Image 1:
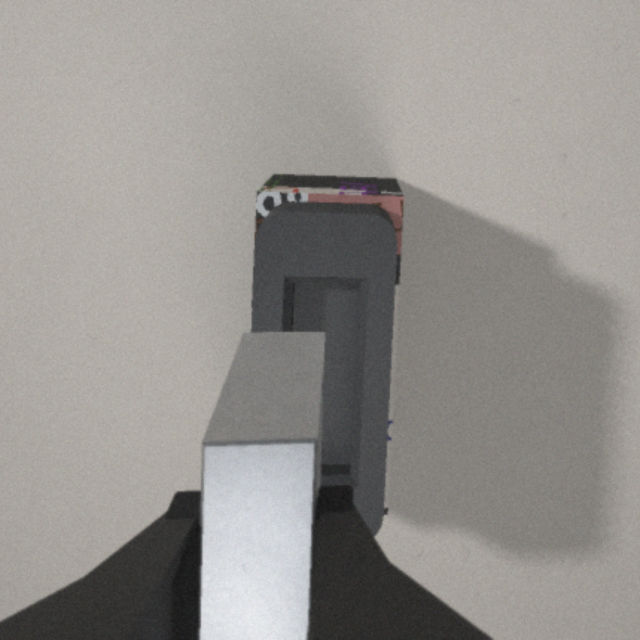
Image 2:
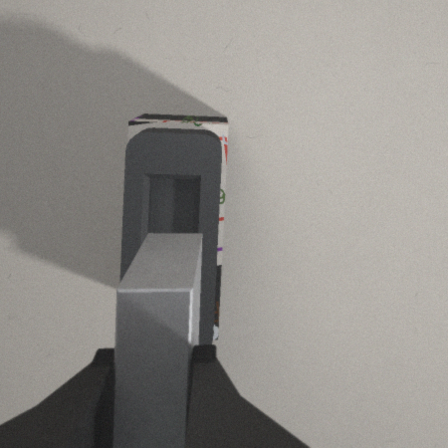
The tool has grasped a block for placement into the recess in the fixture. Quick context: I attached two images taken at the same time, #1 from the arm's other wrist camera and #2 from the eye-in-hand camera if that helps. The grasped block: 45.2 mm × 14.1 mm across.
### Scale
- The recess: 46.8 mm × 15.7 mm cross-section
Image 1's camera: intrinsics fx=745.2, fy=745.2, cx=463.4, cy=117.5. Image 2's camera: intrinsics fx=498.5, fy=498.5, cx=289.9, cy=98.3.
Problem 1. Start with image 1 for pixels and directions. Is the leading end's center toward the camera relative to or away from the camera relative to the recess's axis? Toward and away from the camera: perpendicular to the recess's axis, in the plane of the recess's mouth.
Toward
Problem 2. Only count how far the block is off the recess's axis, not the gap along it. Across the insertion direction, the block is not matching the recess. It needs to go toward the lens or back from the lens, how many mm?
Back from the lens, 4 mm.
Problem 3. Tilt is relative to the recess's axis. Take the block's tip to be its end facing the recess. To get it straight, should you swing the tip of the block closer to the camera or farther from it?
farther
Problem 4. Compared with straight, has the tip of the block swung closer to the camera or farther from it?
closer
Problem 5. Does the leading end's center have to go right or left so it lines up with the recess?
Right
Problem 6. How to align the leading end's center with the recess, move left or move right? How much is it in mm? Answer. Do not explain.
Right, 6 mm
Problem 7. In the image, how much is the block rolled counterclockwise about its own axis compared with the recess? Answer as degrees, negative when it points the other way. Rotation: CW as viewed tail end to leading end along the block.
1
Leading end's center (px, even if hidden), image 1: (281, 455)
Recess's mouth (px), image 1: (321, 383)
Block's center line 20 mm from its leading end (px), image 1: (270, 523)
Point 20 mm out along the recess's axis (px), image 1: (317, 420)
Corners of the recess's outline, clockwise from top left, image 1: (292, 284), (359, 285), (350, 479), (283, 480)
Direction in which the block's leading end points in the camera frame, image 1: [-0.16, -0.07, 0.99]
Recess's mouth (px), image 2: (169, 246)
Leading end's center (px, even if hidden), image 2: (172, 317)
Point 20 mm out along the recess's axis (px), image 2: (163, 267)
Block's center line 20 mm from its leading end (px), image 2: (163, 356)
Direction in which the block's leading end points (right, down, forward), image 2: [-0.13, -0.01, 0.99]
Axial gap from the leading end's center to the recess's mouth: 44 mm
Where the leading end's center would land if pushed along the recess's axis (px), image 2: (184, 258)
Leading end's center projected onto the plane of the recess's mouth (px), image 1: (299, 364)
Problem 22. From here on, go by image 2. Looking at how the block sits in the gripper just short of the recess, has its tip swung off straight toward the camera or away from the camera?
Its tip has swung 2° away from the camera.
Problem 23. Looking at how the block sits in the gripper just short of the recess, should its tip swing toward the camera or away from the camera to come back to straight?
Its tip should swing 2° toward the camera.
